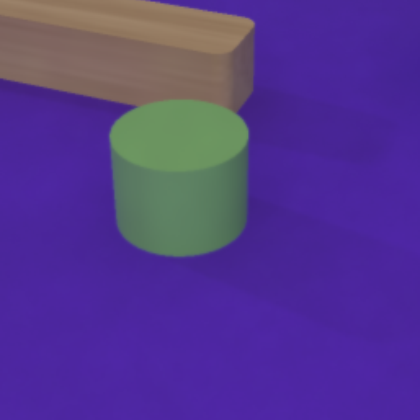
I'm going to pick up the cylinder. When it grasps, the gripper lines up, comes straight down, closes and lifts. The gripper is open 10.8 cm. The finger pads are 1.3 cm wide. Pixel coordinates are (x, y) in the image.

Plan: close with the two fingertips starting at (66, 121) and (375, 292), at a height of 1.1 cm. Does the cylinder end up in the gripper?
Yes
